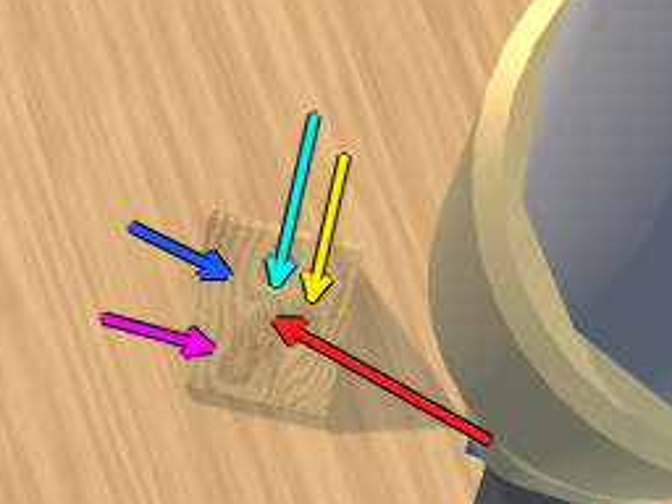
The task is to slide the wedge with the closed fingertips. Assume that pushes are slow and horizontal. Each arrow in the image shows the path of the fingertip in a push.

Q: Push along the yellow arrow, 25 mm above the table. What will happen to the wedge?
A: It slides, and turns clockwise by about 30° (seen from above).
